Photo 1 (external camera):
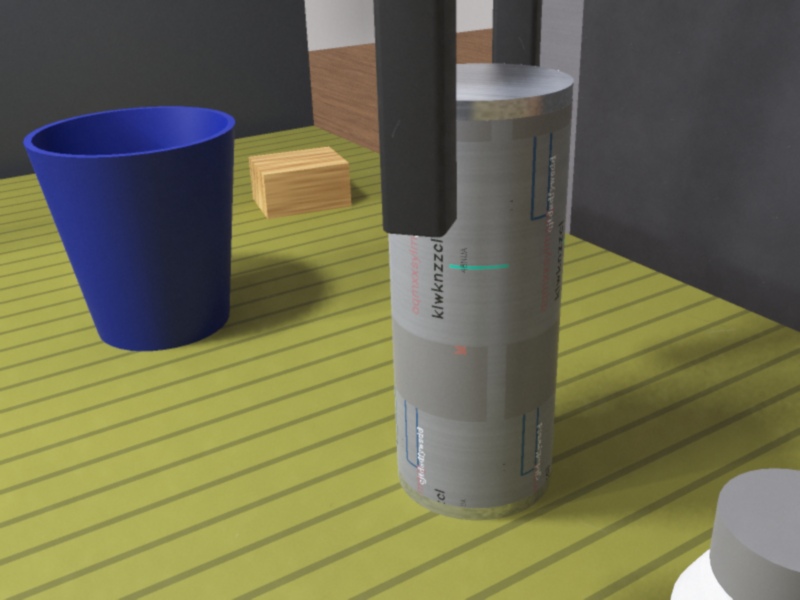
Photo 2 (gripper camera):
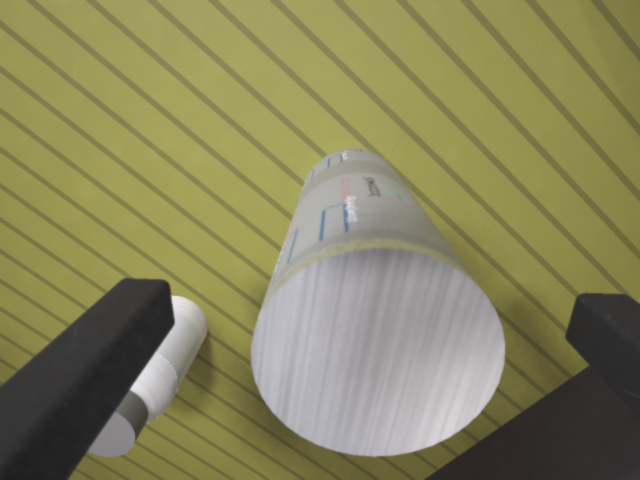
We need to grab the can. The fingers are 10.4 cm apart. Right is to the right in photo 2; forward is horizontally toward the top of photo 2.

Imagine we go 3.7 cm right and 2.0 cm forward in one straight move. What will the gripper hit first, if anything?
The can
